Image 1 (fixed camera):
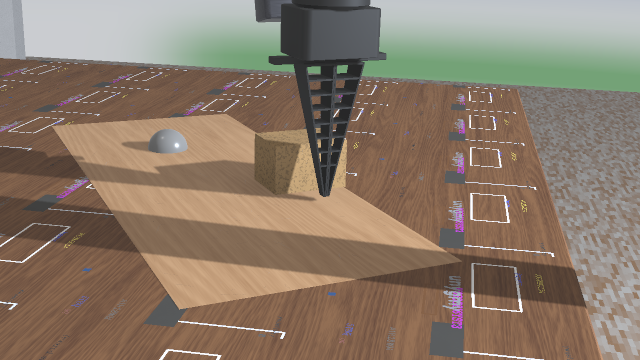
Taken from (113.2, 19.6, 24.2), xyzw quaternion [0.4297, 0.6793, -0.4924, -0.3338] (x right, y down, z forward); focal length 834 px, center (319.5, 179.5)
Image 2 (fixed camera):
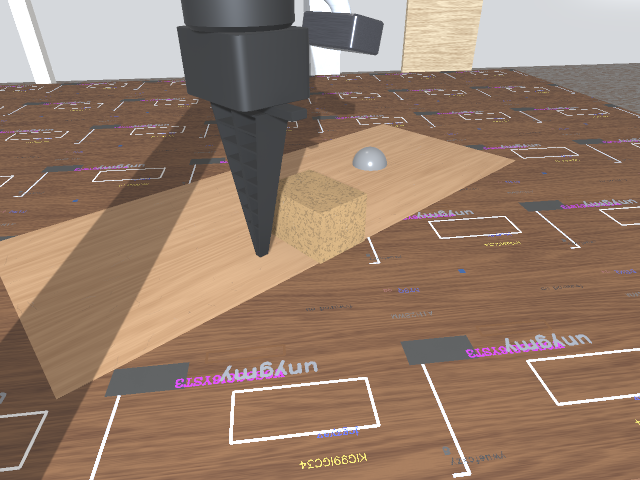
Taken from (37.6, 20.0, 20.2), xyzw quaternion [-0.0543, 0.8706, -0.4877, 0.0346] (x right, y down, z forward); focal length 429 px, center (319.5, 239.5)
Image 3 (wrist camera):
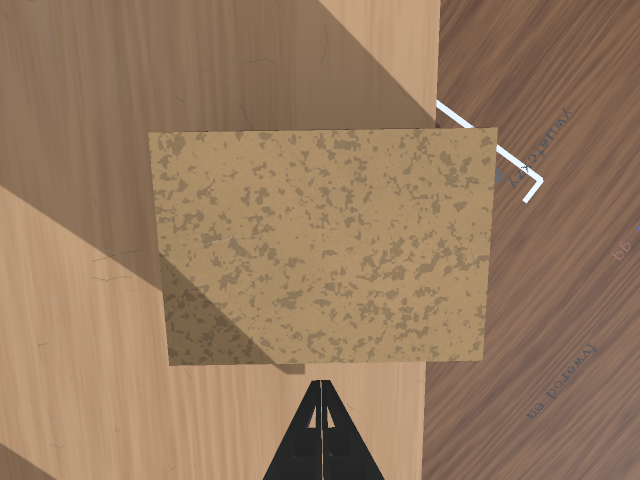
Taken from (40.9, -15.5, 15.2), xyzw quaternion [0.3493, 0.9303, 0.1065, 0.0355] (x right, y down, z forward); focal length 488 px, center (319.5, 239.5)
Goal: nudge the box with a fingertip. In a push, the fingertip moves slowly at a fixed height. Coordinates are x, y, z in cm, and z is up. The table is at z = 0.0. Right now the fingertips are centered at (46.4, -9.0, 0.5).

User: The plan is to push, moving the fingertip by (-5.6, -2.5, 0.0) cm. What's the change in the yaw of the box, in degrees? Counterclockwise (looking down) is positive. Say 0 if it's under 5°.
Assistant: 31
